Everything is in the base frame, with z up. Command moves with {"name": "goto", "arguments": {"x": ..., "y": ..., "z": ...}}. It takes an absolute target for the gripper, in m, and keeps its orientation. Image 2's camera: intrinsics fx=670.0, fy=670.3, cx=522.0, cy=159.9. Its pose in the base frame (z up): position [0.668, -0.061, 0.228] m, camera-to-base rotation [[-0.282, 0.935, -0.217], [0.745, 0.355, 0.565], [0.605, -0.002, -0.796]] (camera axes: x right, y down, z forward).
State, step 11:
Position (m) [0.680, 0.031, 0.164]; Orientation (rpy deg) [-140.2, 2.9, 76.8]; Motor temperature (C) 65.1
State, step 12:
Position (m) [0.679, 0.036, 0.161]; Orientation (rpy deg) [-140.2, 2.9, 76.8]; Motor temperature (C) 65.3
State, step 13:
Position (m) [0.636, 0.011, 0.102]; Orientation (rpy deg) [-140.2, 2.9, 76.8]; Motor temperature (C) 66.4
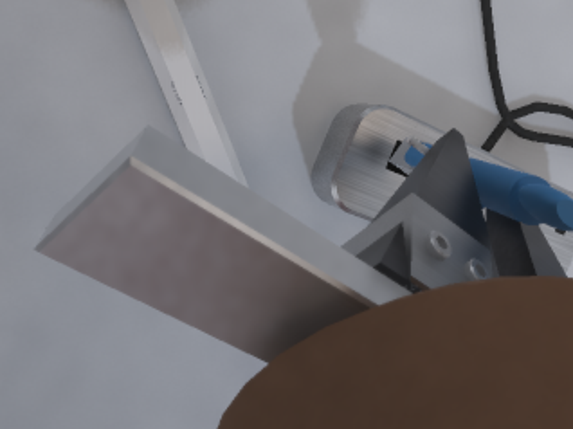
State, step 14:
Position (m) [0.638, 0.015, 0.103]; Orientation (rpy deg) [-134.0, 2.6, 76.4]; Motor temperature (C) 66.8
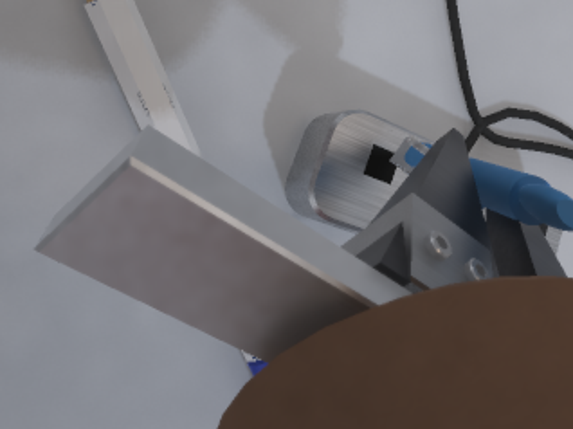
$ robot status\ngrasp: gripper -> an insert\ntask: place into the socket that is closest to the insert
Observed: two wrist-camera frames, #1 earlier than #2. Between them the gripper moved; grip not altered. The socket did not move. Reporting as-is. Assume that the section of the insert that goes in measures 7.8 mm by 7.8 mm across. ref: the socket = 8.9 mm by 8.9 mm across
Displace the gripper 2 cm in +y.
{"name": "goto", "arguments": {"x": 0.638, "y": 0.035, "z": 0.103}}

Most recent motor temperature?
66.8 C

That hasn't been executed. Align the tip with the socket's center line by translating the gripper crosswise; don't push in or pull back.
{"name": "goto", "arguments": {"x": 0.641, "y": 0.014, "z": 0.103}}
